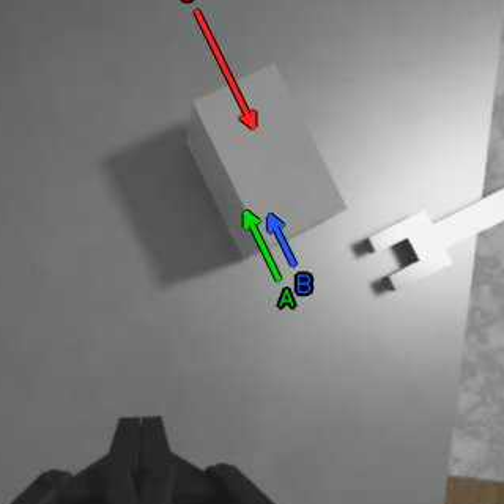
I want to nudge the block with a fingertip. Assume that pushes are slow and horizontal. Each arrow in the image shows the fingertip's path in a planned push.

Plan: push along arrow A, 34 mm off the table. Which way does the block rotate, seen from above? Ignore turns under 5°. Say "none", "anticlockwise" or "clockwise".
clockwise
